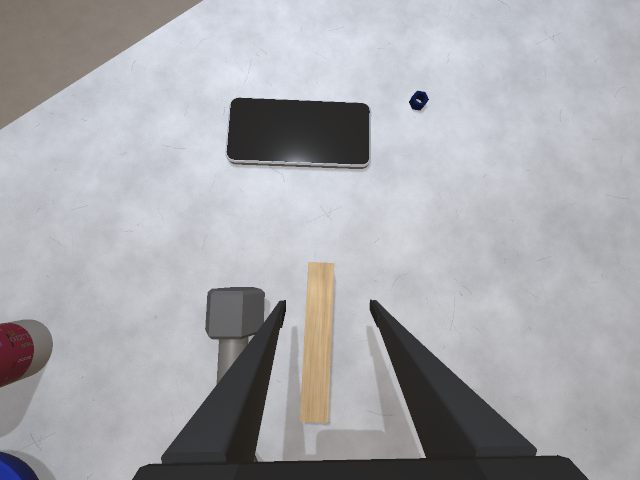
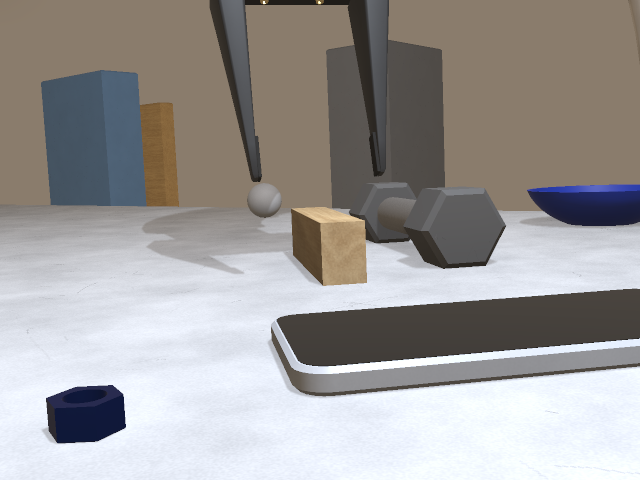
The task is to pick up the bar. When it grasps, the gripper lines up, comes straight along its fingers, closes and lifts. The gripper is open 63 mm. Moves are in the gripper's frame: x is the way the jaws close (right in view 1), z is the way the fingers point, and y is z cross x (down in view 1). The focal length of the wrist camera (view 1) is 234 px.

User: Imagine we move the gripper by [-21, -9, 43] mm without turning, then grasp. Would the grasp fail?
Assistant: No.

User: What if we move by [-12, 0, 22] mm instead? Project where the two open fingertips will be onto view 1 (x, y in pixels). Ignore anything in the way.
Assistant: [274, 292] and [349, 291]

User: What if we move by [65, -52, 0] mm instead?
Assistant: [376, 237] and [463, 237]

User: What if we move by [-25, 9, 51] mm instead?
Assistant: [266, 287] and [331, 287]

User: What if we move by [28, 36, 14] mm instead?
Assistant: [322, 335] and [396, 335]
